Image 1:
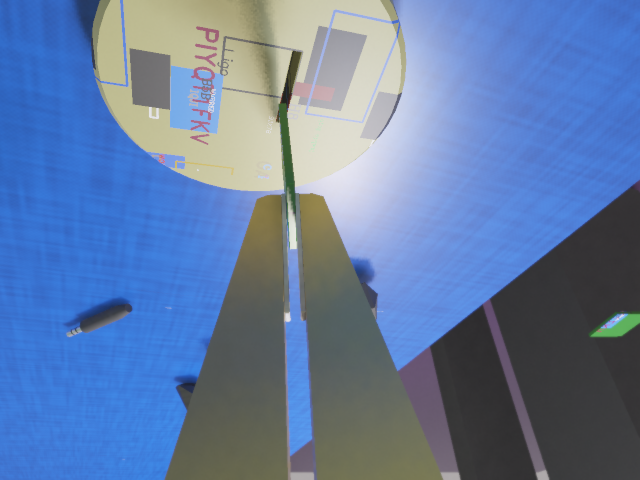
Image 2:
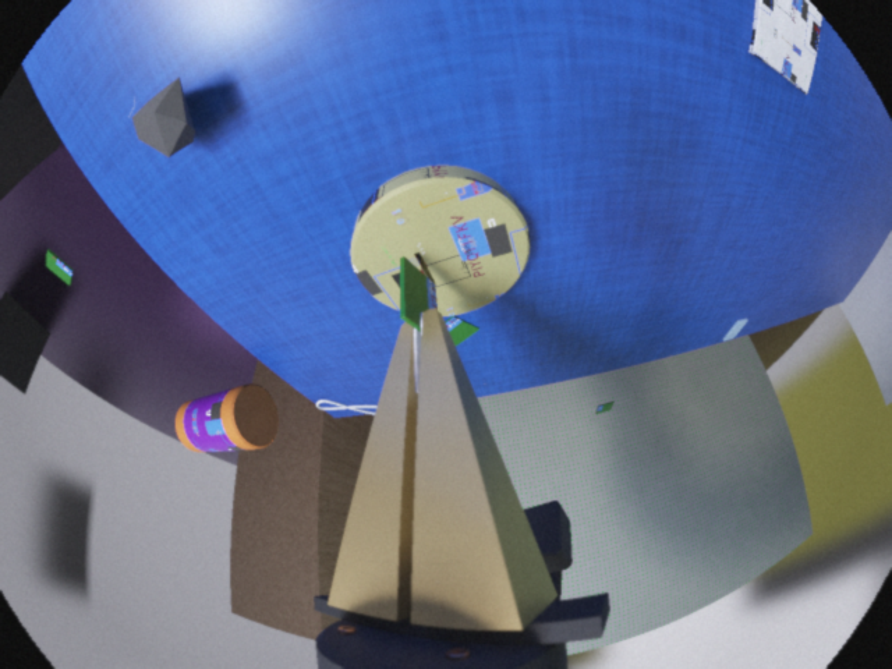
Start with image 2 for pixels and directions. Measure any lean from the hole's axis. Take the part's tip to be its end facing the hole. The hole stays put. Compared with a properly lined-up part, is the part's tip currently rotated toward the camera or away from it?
The tip is rotated 3.8° toward the camera.

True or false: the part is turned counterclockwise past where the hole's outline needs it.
True

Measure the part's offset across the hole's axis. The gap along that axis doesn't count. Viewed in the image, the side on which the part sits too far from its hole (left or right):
Left

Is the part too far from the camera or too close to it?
Too close to the camera, by 8.9 mm.

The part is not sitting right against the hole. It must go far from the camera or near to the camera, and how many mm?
Far from the camera, by 8.9 mm.

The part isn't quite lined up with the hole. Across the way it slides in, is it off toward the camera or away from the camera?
toward
